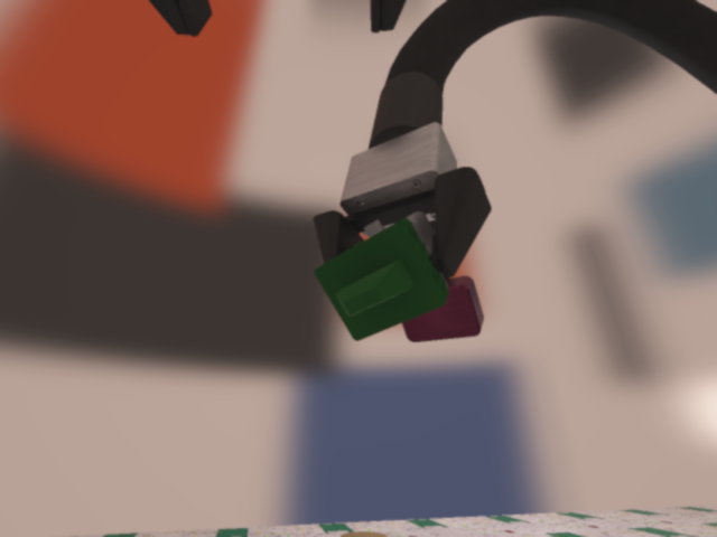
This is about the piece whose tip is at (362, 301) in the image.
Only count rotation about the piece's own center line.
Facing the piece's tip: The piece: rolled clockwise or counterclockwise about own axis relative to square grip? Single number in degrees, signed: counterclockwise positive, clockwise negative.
13

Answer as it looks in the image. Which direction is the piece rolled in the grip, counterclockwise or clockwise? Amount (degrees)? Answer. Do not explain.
counterclockwise, 13 degrees

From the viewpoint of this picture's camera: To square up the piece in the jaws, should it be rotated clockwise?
yes

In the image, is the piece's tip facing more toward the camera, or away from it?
toward

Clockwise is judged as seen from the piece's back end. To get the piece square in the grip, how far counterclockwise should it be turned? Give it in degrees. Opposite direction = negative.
13
